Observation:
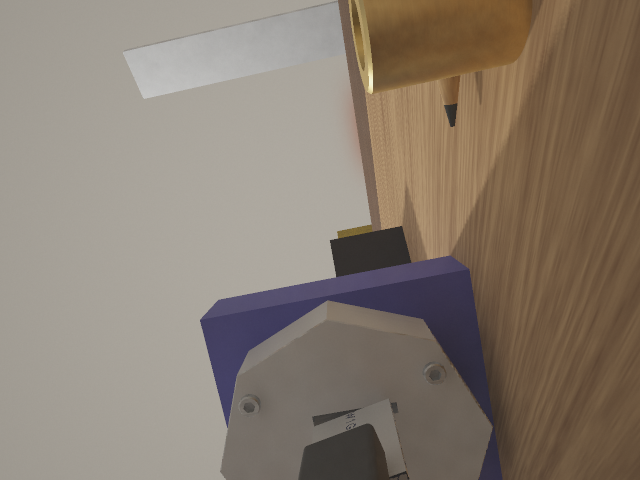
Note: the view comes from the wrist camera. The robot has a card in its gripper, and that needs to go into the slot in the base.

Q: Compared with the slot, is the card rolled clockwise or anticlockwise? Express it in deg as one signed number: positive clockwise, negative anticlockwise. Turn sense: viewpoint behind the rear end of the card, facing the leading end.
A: -12

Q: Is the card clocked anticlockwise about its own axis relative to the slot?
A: yes
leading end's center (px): x=352, y=415
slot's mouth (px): x=355, y=414
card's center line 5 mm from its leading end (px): x=352, y=425
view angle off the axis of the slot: 31°
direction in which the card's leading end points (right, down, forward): [0.03, -0.15, 0.99]

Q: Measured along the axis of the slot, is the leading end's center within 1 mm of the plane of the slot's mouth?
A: yes
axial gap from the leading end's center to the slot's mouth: 0 mm
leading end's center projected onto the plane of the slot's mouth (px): x=352, y=415
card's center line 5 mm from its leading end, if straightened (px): x=352, y=425
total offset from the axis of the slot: 1 mm
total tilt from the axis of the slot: 0°
